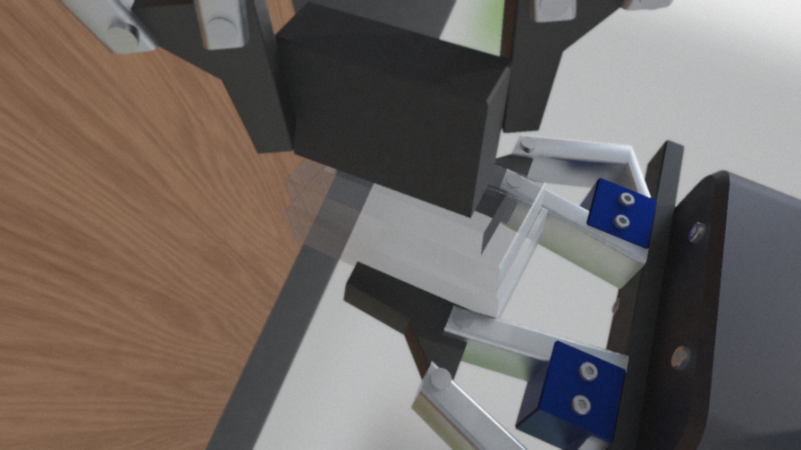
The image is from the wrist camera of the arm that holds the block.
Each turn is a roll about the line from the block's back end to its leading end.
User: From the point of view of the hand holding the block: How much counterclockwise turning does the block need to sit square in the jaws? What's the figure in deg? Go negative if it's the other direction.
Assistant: +29
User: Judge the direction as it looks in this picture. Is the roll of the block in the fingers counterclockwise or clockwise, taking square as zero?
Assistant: Clockwise
